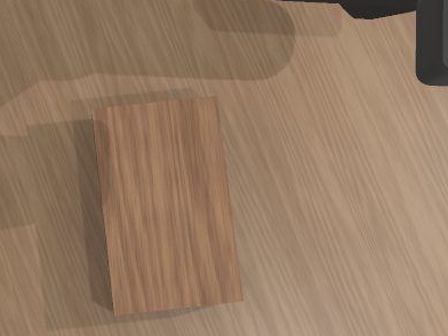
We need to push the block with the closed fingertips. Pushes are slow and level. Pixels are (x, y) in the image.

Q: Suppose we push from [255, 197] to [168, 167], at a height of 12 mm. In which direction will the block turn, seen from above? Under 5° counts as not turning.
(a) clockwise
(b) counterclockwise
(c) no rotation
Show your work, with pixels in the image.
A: In the image, it goes mostly left.
The center of mass is at [164, 206].
The push's line passes above the center of mass.
Pushing left, above the center of mass, turns it counterclockwise.
Answer: b
